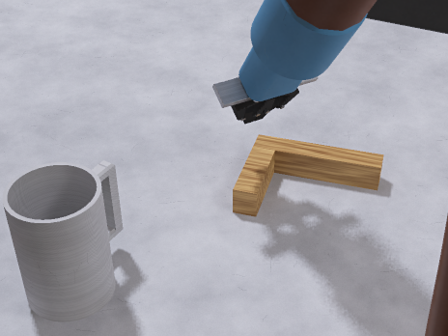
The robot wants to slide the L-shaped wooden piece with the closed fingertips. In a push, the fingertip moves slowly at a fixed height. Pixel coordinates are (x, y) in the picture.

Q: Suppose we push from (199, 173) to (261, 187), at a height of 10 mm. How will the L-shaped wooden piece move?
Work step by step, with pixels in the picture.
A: In the picture, it goes mostly right.
The center of mass is at (295, 168).
The push's line passes below the center of mass.
Pushing right, below the center of mass, turns it counterclockwise.
Answer: It slides, and turns counterclockwise by about 30° (seen from above).
